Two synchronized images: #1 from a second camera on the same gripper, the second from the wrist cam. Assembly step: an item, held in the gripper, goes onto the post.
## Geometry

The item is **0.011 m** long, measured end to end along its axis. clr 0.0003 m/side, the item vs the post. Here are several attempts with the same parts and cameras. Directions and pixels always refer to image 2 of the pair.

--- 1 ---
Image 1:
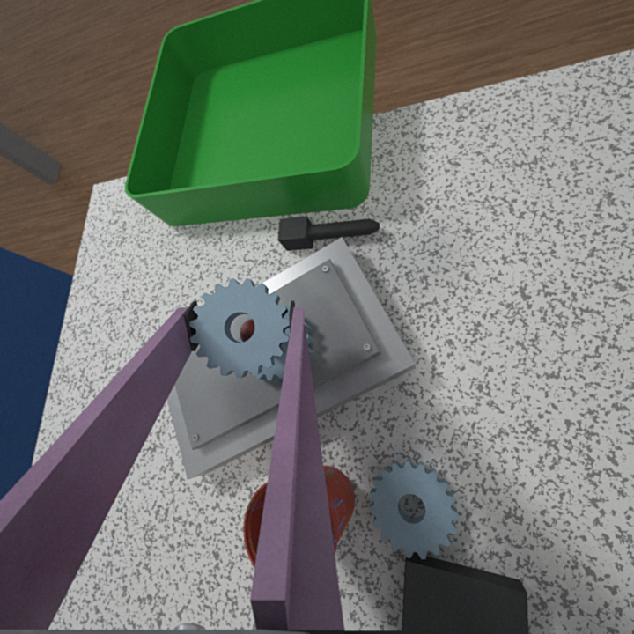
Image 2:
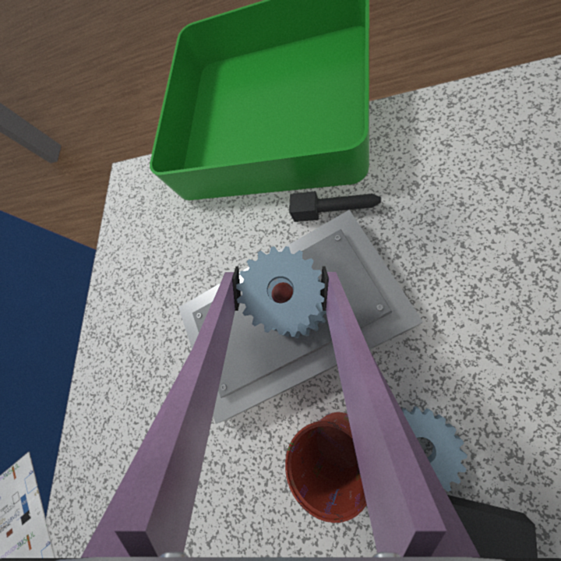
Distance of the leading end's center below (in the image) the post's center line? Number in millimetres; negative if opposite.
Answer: 1.0
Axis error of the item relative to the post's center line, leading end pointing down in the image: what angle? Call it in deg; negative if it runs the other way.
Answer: -11
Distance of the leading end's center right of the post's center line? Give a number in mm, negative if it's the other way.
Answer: 1.9

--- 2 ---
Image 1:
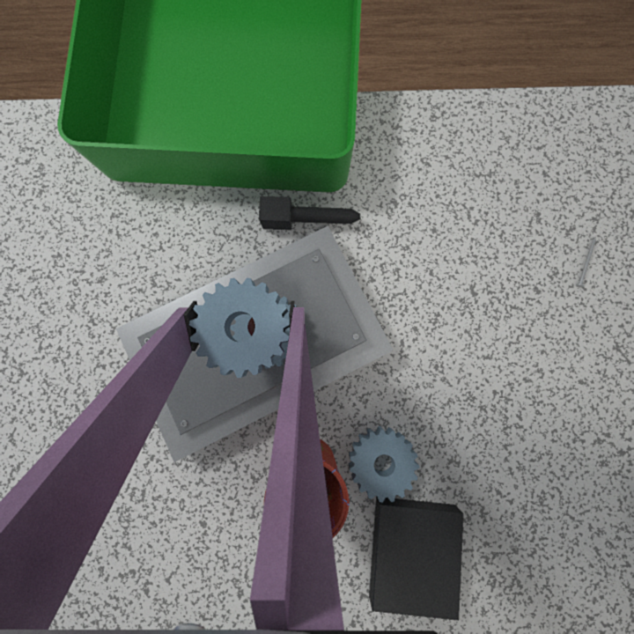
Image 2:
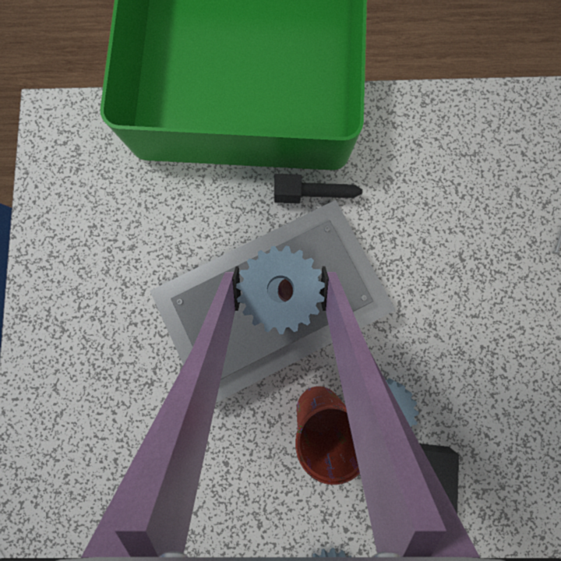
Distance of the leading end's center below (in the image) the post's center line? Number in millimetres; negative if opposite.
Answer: 2.0
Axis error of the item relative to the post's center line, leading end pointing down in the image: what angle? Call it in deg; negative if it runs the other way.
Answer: 0
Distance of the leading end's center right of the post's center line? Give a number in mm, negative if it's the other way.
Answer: -5.2

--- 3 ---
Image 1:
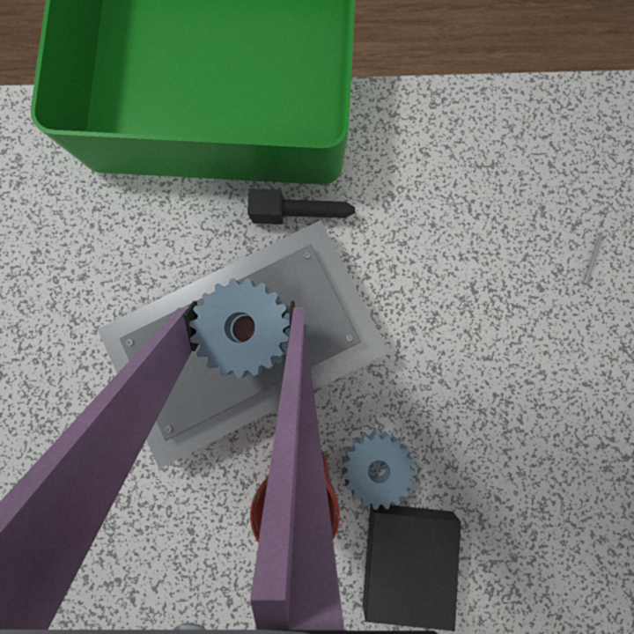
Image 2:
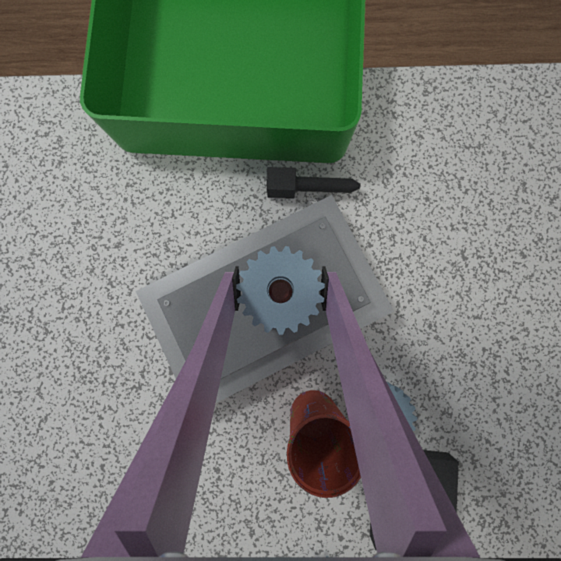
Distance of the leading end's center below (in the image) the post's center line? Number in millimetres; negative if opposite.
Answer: 0.0
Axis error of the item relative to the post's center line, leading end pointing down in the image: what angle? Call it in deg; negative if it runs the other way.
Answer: 0
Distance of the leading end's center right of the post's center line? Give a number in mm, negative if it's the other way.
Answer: 0.0

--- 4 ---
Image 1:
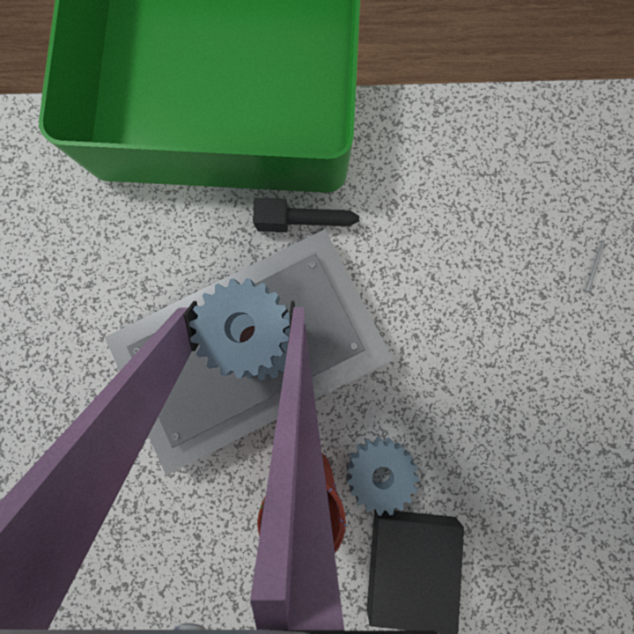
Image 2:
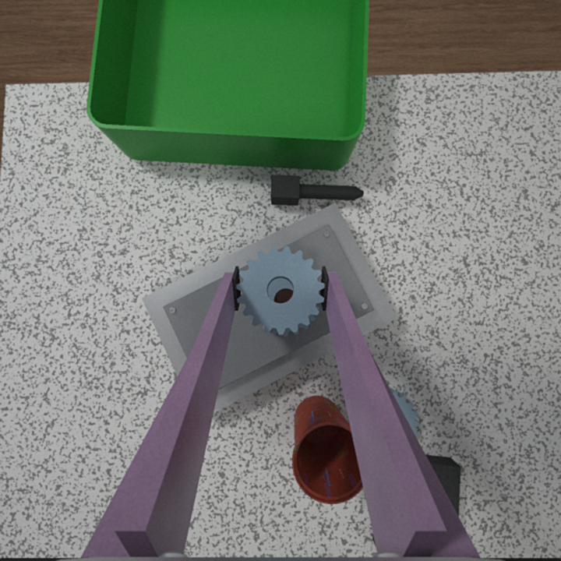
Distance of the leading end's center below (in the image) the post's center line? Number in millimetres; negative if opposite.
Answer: -5.0
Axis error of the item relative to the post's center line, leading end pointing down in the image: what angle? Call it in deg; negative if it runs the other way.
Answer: 0
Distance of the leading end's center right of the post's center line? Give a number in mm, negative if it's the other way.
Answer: -3.0

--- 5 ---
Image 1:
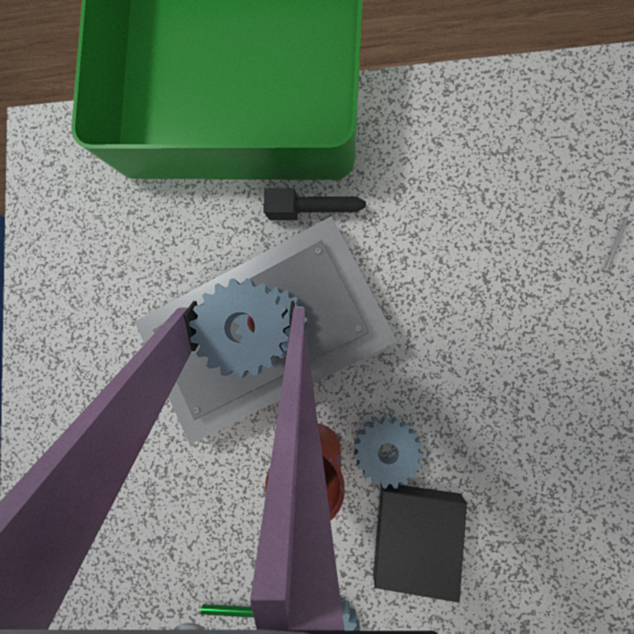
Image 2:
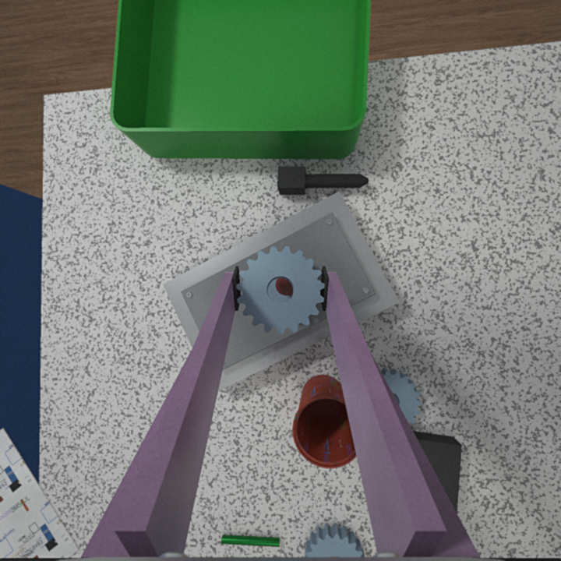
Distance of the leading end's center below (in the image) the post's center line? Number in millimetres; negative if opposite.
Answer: 4.0
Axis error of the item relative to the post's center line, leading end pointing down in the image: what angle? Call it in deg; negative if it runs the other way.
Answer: 3
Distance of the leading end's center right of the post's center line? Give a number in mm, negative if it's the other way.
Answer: -1.6

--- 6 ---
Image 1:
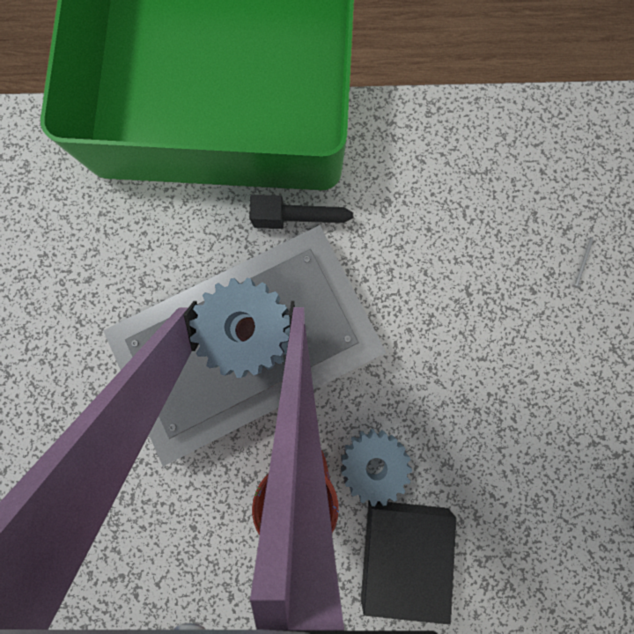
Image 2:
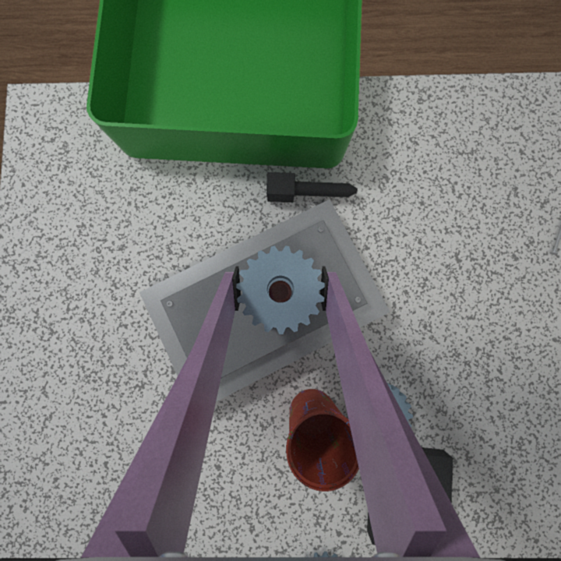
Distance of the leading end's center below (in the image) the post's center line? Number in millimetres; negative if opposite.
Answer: -0.1
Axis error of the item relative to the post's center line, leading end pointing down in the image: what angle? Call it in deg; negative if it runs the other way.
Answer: 1
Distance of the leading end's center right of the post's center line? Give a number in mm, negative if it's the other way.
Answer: 0.2
